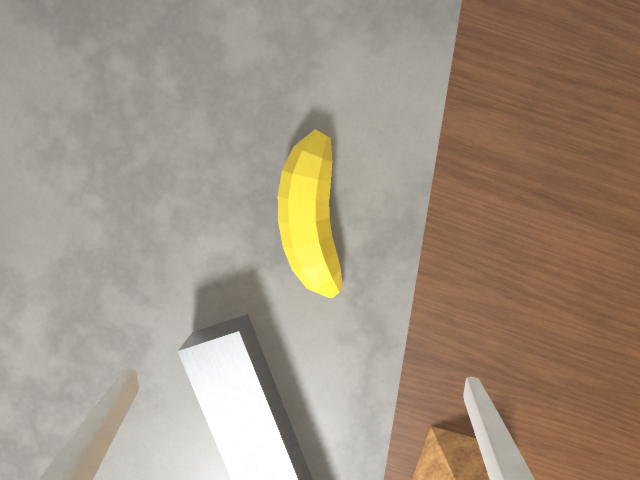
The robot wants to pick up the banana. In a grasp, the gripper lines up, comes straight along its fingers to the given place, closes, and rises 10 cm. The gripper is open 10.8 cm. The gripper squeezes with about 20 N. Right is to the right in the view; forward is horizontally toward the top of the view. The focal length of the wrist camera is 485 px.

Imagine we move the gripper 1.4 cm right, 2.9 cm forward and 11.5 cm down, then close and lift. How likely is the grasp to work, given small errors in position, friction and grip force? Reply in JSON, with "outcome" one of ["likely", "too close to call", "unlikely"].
{"outcome": "too close to call"}
